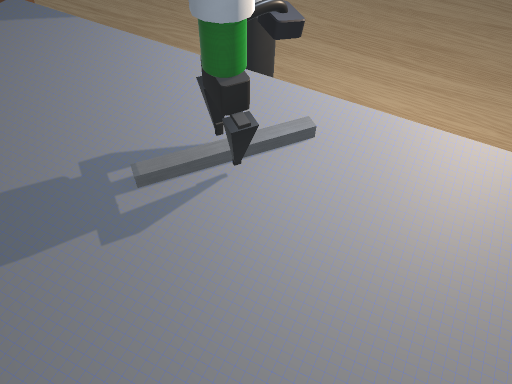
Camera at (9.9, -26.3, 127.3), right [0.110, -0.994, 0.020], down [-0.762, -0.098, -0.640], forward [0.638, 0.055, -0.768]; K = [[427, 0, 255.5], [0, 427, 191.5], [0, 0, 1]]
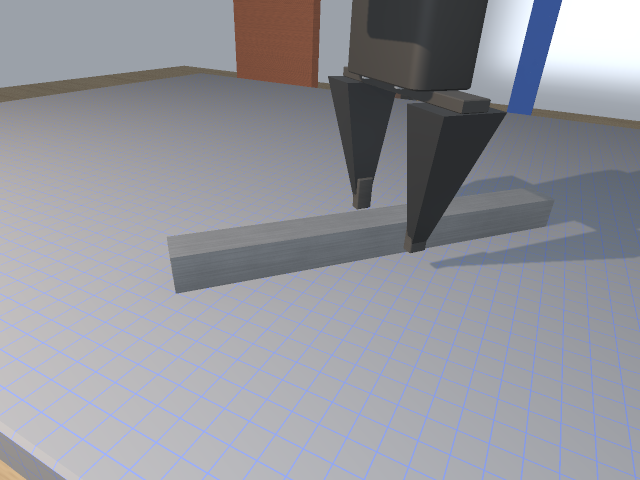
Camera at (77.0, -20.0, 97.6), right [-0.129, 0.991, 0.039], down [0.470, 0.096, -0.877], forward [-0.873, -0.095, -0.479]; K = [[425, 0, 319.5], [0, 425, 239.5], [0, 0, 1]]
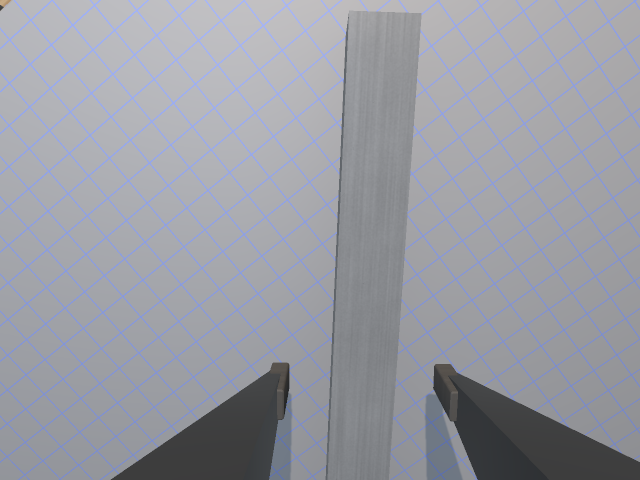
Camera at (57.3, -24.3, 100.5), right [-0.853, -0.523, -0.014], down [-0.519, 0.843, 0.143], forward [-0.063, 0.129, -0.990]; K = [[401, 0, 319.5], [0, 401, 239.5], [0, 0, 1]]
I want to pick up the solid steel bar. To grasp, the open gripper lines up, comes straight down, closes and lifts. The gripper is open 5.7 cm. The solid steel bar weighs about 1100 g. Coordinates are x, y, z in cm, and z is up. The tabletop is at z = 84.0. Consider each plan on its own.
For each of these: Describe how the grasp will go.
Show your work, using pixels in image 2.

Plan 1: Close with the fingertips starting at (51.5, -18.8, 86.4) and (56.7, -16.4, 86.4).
Open fingertips: (382, 207) and (426, 251)
Their height above the table: 2.4 cm
Way in: clear.
Between the pads: nothing. They close 0.2 cm short of it.
Answer: The fingers miss it, and close on air.

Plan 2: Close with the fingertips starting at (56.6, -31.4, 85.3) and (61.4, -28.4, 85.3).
Open fingertips: (163, 242) and (177, 297)
Their height above the table: 1.3 cm
Way in: clear.
The fingers overlap it by 1.0 cm from their tips.
Width at the pads: 2.3 cm
Once gripped, the pads press on it head-on.
Weight: about 1100 g
Center of mass: (384, 230), 13.2 cm horizontally from the middle of where it's gripped
That's more twist than the pads can resist.
Answer: It swings in the fingers, since they grip too far from its center of mass.

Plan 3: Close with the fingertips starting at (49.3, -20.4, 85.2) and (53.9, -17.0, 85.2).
Open fingertips: (358, 209) and (409, 245)
Their height above the table: 1.2 cm
Way in: clear.
The fingers overlap it by 1.0 cm from their tips.
Width at the pads: 2.4 cm
Once gripped, the pads press on it about 5° from head-on.
Weight: about 1100 g
Center of mass: (384, 230), 0.1 cm horizontally from the middle of where it's gripped
The pads can hold that.
Answer: It's held firmly, and lifts cleanly.

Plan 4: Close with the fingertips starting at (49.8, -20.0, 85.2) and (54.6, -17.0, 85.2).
Open fingertips: (363, 213) and (410, 252)
Their height above the table: 1.2 cm
Way in: clear.
The fingers overlap it by 1.1 cm from their tips.
Width at the pads: 2.3 cm
Once gripped, the pads press on it head-on.
Weight: about 1100 g
Center of mass: (384, 230), 0.0 cm horizontally from the middle of where it's gripped
The pads can hold that.
Answer: It's held firmly, and lifts cleanly.

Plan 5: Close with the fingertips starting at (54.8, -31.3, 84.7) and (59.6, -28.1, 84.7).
Open fingertips: (179, 237) and (199, 285)
Their height above the table: 0.7 cm
Way in: clear.
The fingers overlap it by 1.5 cm from their tips.
Width at the pads: 2.4 cm
Once gripped, the pads press on it about 5° from head-on.
Weight: about 1100 g
Center of mass: (384, 230), 12.2 cm horizontally from the middle of where it's gripped
That's more twist than the pads can resist.
Answer: It swings in the fingers, since they grip too far from its center of mass.

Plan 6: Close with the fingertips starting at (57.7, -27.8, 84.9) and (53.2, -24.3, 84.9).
Open fingertips: (217, 263) and (293, 232)
Their height above the table: 0.9 cm
Way in: a finger hits the solid steel bar at (209, 241).
Answer: A finger hits the solid steel bar on the way in.
